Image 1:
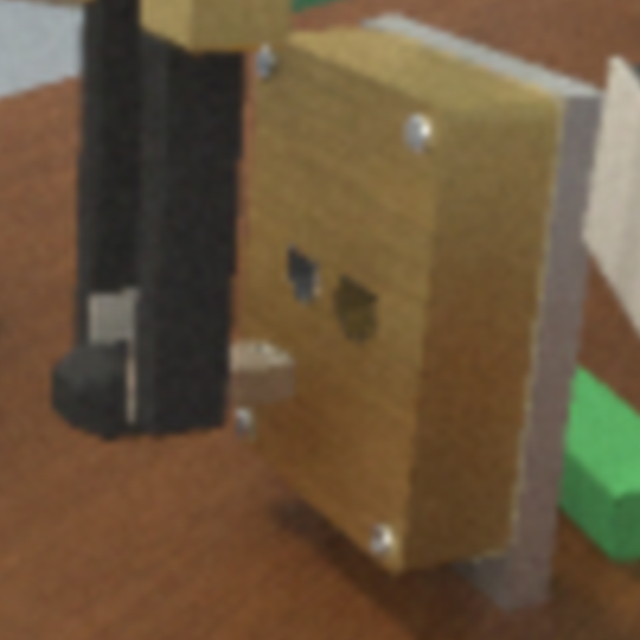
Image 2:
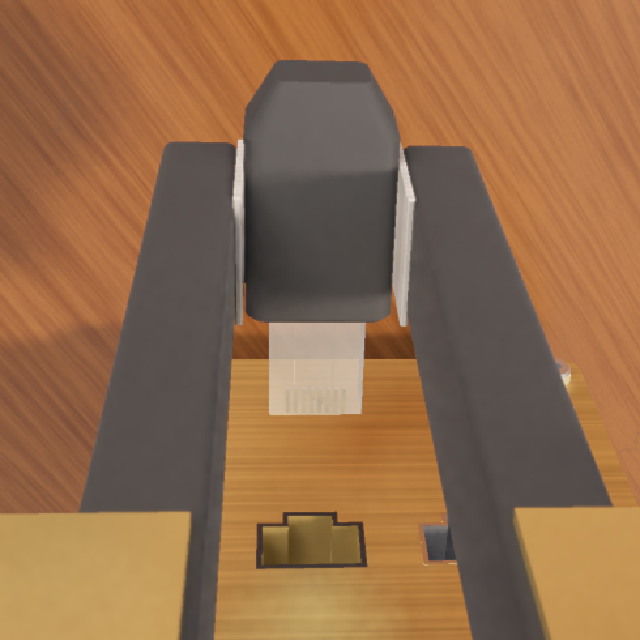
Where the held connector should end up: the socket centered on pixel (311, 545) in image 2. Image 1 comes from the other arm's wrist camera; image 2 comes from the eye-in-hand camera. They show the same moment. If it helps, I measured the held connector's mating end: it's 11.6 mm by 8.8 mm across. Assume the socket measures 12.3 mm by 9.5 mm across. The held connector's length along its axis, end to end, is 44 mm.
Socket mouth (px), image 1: (355, 306)
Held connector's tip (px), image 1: (280, 367)
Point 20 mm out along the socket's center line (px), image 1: (260, 317)
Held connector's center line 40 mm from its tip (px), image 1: (79, 394)
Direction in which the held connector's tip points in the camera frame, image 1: [0.91, -0.11, 0.41]
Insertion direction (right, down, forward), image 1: [0.90, -0.11, 0.41]
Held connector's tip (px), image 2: (314, 401)
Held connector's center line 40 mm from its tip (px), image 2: (321, 102)
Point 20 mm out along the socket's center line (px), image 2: (313, 413)
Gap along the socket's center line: 15 mm
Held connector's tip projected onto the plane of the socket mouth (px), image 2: (312, 493)
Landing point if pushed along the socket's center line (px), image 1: (349, 358)
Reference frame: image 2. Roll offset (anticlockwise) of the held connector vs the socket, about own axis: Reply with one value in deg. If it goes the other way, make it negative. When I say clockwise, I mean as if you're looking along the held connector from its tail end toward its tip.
0
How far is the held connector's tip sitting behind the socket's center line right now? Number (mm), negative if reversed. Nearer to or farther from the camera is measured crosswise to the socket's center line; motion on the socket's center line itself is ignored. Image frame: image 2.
11
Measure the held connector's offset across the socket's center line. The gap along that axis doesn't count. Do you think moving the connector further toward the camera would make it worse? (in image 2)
No
